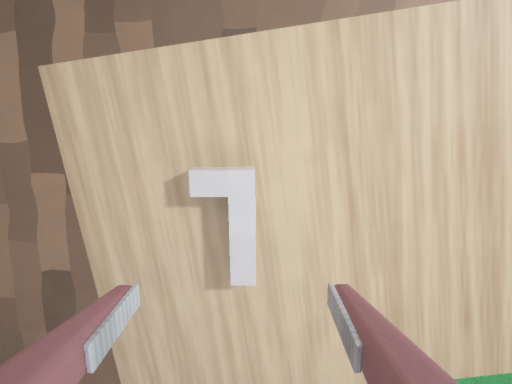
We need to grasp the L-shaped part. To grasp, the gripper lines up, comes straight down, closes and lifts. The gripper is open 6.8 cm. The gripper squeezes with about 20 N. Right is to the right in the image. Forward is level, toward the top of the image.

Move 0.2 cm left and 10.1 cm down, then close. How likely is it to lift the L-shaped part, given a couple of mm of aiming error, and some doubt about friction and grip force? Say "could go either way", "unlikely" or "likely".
likely
